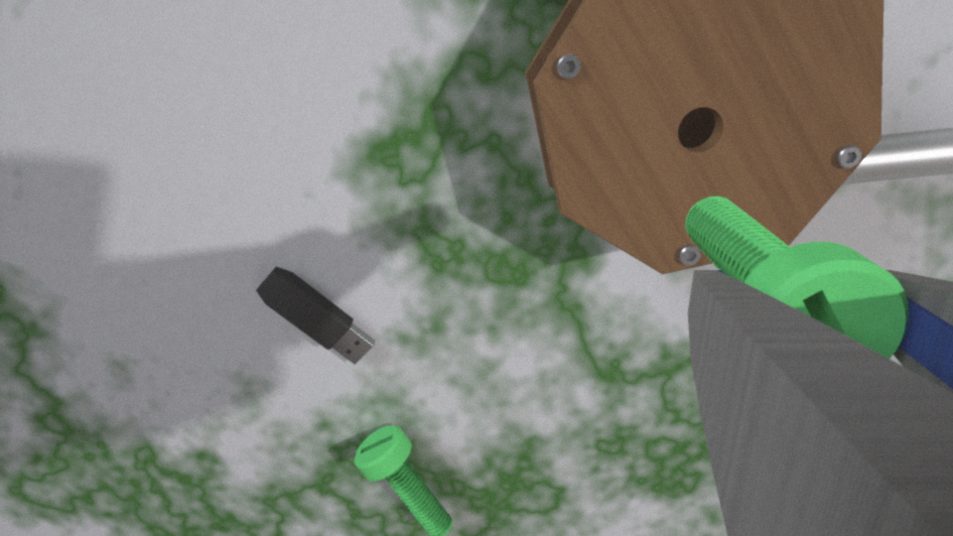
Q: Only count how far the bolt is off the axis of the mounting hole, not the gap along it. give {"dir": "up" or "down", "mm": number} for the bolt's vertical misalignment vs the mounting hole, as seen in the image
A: {"dir": "down", "mm": 13}
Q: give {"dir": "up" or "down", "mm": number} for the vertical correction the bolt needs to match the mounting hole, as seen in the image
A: {"dir": "up", "mm": 13}
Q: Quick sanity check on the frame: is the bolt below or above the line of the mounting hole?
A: Below
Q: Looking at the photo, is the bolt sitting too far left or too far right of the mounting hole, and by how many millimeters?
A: Too far left, 10 mm
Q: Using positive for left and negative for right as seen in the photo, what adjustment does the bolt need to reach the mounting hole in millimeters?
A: -10 mm
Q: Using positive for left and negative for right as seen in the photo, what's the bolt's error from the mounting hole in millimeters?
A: +10 mm
